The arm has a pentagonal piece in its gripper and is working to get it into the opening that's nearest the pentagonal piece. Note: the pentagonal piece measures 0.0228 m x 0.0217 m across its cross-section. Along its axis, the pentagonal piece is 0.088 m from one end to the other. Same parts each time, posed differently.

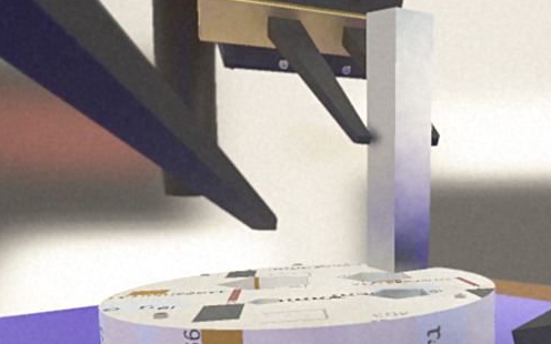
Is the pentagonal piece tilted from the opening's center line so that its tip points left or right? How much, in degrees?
1 degree left

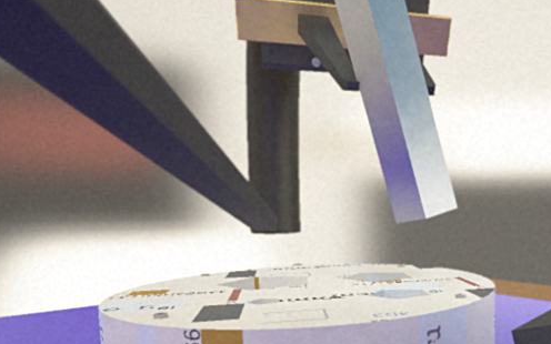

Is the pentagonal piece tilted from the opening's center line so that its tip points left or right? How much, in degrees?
14 degrees right

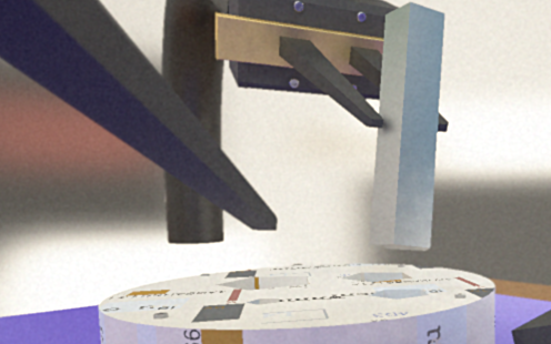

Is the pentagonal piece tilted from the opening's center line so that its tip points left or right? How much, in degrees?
5 degrees left

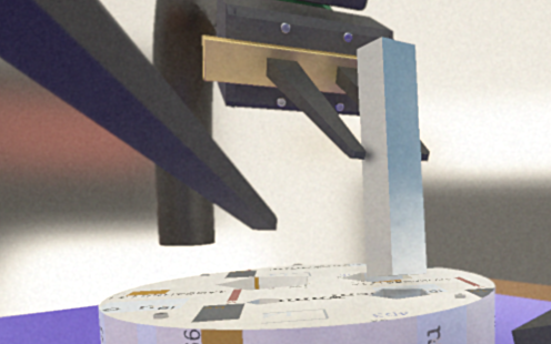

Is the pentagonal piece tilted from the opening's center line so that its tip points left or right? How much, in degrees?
2 degrees right

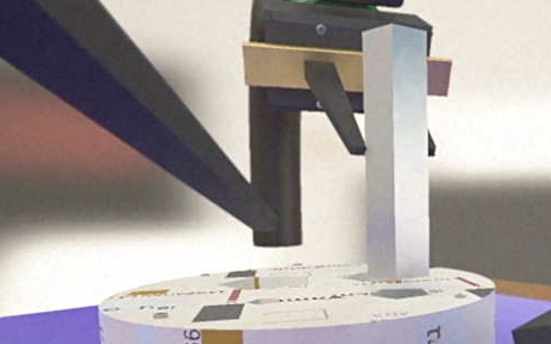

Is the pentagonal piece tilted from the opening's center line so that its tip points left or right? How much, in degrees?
0 degrees
